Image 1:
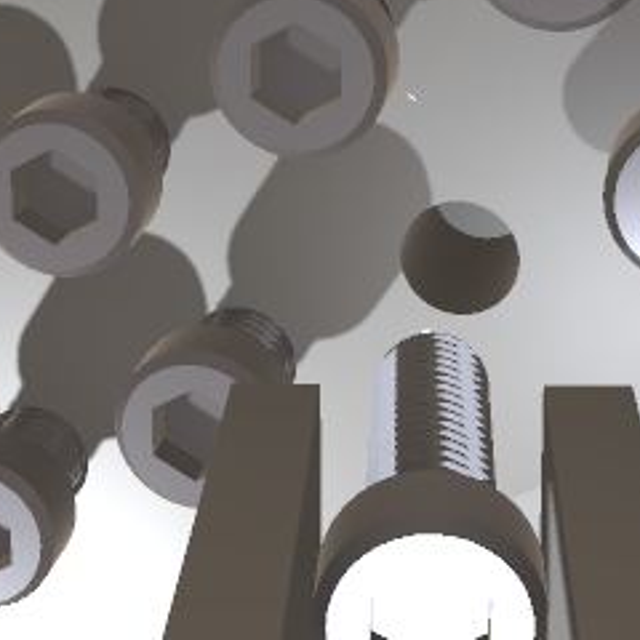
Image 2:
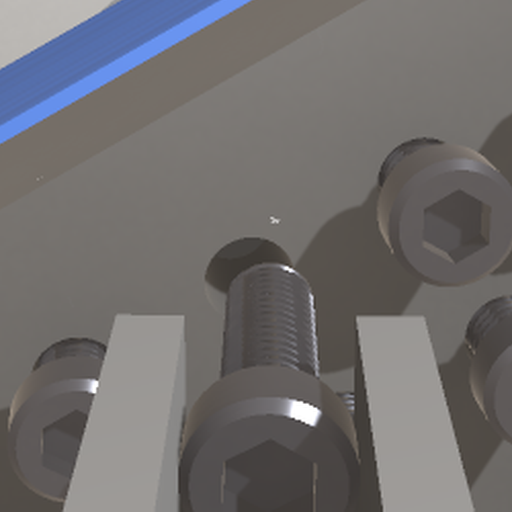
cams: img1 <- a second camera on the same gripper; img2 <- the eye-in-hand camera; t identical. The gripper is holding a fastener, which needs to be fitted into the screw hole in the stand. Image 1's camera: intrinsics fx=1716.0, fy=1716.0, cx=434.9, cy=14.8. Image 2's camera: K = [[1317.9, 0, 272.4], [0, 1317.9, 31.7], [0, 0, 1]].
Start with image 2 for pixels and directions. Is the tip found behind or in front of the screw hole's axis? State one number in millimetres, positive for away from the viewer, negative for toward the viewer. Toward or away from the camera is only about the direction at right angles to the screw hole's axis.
-2.7
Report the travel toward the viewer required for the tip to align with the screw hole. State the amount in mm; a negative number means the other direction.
-2.7
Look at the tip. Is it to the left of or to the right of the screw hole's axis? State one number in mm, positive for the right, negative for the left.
0.9
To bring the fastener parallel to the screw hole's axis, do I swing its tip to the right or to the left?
left
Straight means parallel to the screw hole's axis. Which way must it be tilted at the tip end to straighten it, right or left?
left
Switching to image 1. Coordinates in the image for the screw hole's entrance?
[459, 258]
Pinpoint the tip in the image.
[431, 383]
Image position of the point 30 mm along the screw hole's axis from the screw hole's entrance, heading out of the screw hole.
[363, 526]
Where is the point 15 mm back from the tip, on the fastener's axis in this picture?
[430, 534]
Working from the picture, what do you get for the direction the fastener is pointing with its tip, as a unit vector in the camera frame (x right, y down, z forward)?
[0.00, -0.22, 0.98]
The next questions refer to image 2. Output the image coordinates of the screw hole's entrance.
[249, 280]
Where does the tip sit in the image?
[270, 302]
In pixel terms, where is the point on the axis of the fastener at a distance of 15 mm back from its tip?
[269, 415]
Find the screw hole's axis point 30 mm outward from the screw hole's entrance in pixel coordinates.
[320, 506]
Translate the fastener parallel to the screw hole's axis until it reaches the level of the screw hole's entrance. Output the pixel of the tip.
[250, 244]
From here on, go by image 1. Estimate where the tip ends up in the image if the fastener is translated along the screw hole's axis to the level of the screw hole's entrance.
[458, 305]
